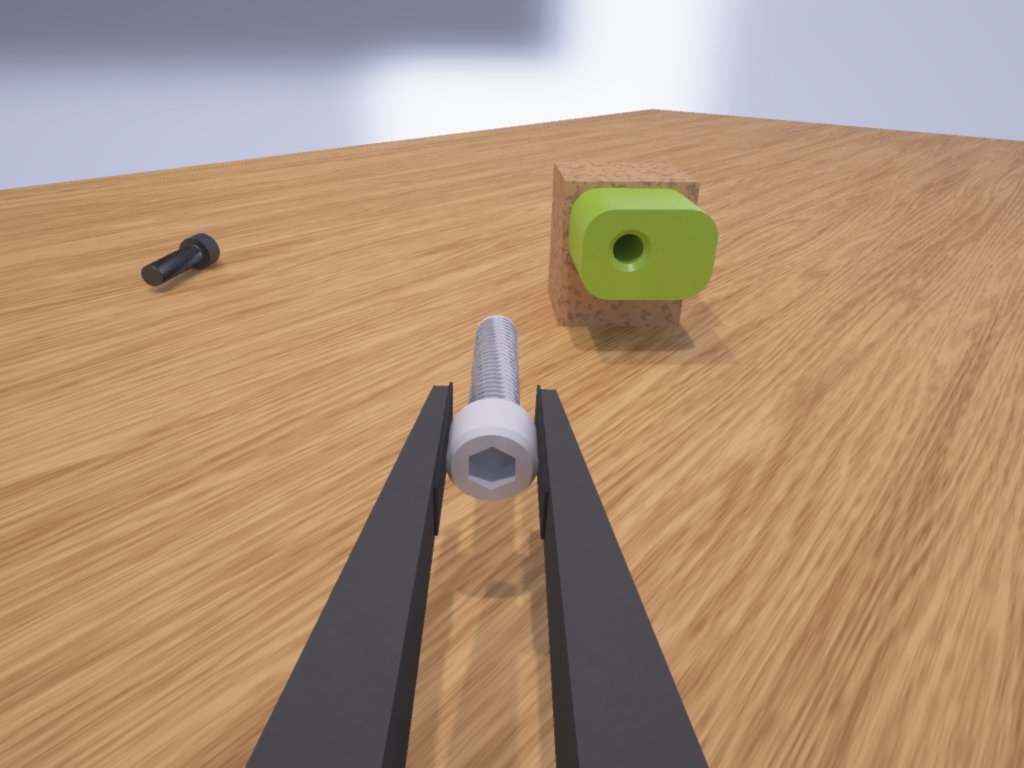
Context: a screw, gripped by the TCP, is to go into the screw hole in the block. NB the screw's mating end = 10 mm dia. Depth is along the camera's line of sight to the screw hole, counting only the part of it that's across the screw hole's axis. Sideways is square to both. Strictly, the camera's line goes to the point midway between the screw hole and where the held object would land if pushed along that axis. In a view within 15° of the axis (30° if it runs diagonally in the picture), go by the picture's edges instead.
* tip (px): (496, 333)
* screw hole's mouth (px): (629, 251)
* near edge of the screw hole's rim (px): (624, 236)
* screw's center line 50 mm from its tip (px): (491, 465)
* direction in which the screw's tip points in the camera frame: [0.00, -0.50, 0.87]
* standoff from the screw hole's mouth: 6.63 cm
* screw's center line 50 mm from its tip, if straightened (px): (505, 456)
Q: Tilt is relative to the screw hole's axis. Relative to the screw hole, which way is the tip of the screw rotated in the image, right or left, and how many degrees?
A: Right, 3 degrees
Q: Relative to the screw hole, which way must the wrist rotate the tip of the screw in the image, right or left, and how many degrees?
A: Left, 3 degrees
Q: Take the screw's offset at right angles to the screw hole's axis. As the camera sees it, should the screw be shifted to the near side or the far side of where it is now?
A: the far side
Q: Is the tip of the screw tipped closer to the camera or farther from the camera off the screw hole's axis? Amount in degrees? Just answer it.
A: closer, 1°
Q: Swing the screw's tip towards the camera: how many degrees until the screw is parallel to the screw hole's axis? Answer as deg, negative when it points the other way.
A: -1
